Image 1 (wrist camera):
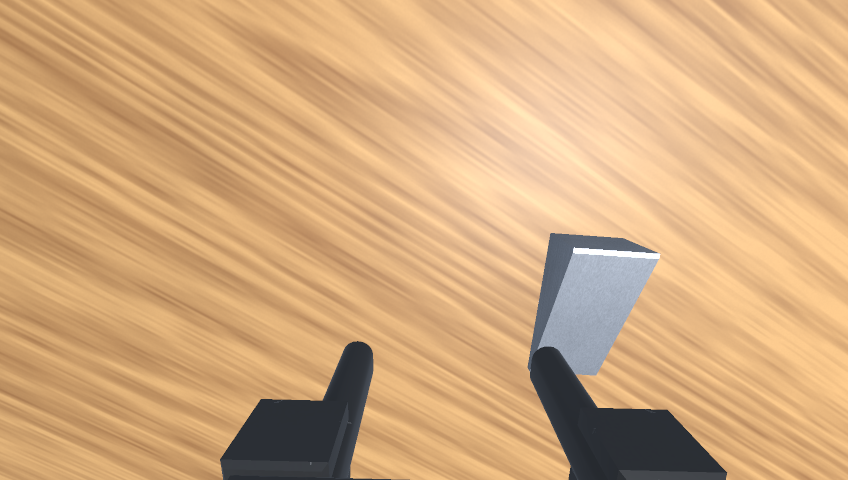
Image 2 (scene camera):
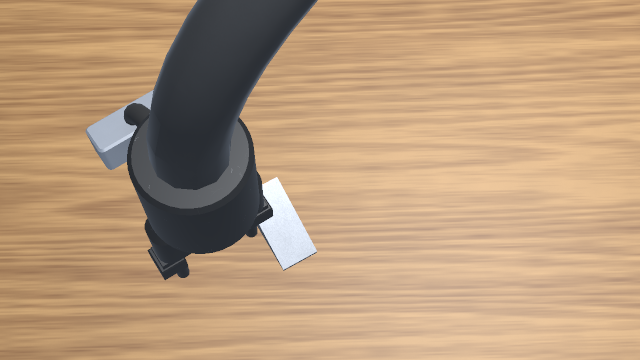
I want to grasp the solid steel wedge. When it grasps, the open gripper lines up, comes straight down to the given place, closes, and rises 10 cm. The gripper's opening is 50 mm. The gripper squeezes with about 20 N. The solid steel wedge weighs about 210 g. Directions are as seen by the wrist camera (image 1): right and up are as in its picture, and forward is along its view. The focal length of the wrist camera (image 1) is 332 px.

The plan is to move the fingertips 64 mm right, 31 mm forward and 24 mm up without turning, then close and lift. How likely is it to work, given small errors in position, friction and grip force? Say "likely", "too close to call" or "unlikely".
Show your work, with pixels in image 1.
Open fingertips: (540, 276) and (662, 279)
Their height above the table: 7 mm
Way in: clear.
The fingers overlap it by 14 mm from their tips.
Width at the pads: 31 mm
Once gripped, the pads press on it about 5° from head-on.
Weight: about 210 g
Center of mass: (584, 296), 8 mm horizontally from the middle of where it's gripped
The pads can hold that.
Answer: likely

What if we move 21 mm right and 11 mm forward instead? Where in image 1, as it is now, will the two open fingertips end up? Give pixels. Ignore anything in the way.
(439, 350) and (581, 354)

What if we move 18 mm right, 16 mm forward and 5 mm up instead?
(429, 331) and (565, 335)

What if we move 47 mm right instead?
(522, 362) and (679, 366)

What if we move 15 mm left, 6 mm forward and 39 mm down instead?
(331, 471) and (480, 475)

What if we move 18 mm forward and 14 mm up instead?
(380, 306) and (514, 310)

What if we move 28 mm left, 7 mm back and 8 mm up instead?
(275, 343) and (443, 347)
